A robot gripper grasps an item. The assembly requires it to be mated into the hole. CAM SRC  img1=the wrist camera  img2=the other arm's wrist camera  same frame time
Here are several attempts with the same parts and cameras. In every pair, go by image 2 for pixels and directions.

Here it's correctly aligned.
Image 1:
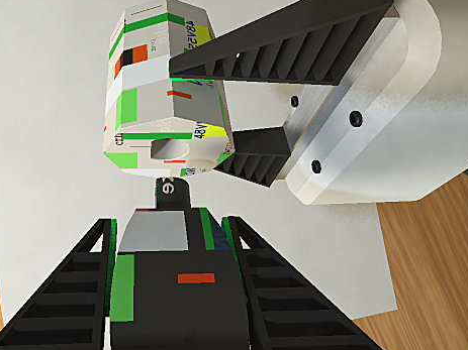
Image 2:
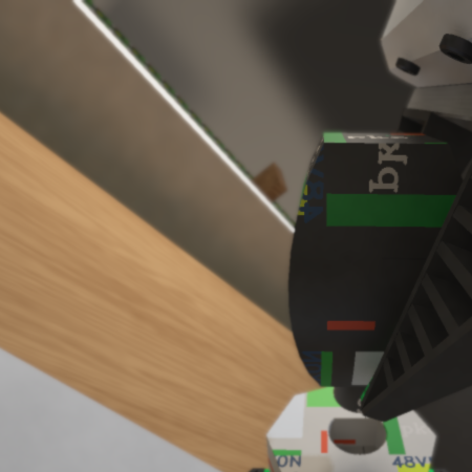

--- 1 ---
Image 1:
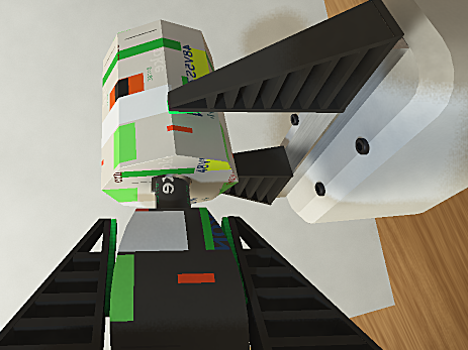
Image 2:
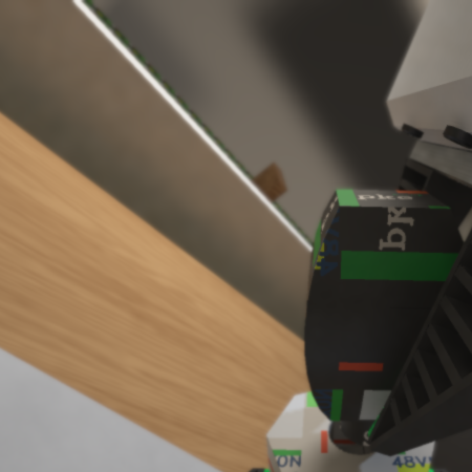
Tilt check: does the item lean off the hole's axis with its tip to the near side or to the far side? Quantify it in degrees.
Near side, 3°
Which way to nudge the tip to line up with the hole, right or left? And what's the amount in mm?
Left, 2.0 mm
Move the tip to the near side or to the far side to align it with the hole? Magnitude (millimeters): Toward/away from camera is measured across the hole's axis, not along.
Near side, 0.4 mm
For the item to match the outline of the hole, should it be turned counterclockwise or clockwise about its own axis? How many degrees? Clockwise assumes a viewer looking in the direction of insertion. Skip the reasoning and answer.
0°
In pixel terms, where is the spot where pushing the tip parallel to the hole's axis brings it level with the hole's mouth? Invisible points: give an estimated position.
(365, 431)

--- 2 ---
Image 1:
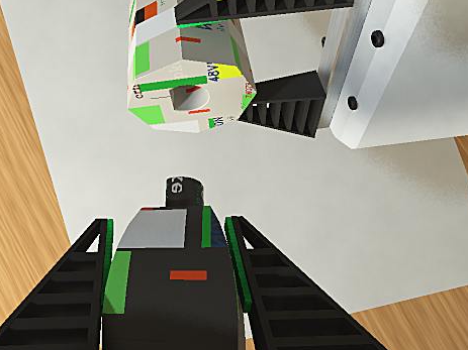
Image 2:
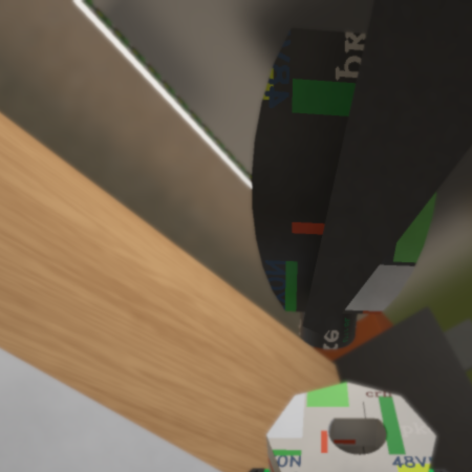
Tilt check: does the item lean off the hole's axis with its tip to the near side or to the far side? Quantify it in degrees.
Near side, 5°
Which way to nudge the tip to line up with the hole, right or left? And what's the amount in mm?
Right, 8.6 mm
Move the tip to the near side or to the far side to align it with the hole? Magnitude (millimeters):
Near side, 3.8 mm
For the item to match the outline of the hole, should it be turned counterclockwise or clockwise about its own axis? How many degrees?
Clockwise, 2°
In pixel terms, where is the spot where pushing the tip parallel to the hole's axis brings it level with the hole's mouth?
(325, 419)
